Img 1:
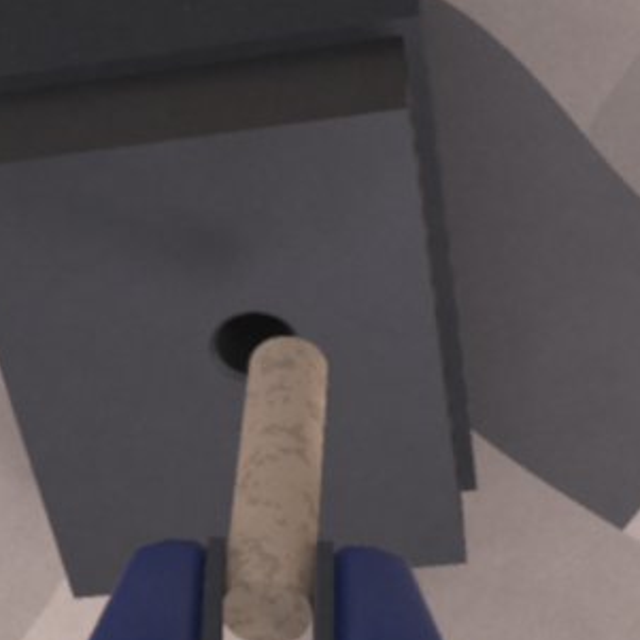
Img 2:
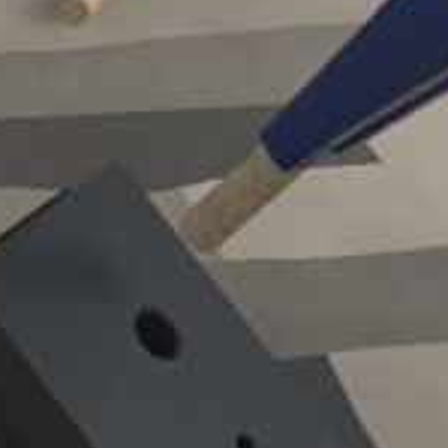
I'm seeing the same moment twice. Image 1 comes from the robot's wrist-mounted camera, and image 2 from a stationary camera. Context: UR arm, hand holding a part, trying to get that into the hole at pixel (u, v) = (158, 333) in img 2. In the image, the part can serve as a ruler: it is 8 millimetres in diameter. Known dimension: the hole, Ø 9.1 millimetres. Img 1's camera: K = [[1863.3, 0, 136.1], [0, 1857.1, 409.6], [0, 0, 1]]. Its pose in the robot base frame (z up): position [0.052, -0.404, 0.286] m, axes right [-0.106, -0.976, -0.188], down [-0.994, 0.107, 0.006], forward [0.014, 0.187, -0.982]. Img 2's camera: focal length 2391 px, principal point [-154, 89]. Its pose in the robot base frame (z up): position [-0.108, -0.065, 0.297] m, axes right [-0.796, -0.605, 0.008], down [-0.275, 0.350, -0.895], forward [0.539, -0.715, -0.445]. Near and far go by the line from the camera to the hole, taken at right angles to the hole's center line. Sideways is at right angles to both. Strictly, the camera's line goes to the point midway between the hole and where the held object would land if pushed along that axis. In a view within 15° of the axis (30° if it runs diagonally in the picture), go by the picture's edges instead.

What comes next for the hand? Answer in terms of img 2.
Swing the part's tail end 4° toward the bottom of the picture, pivoting on its tip. Move the part 9.7 mm toward the bottom of the picture and 5.2 mm toward the viewer. Then guide it straight in.
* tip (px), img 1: [288, 368]
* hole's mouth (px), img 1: [254, 348]
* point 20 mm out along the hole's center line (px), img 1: [249, 465]
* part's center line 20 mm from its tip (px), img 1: [277, 490]
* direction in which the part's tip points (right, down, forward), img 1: [0.12, -0.60, 0.79]
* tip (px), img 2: [198, 233]
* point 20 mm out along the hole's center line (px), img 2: [231, 281]
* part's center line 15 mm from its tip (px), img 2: [249, 187]
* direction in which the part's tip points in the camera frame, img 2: [-0.46, 0.55, 0.70]
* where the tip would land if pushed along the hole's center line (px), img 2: [141, 276]
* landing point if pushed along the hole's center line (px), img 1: [290, 275]

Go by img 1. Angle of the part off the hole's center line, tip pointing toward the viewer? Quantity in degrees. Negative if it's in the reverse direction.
-3

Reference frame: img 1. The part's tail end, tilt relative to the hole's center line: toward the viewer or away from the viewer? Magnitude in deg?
3° toward
